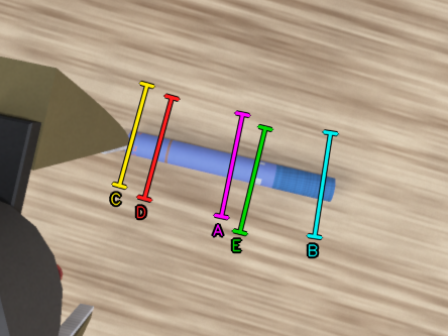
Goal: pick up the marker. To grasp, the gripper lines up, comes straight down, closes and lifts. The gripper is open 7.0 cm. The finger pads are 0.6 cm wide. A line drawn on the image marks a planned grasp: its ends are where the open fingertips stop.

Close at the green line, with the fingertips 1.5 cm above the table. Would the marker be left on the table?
Yes
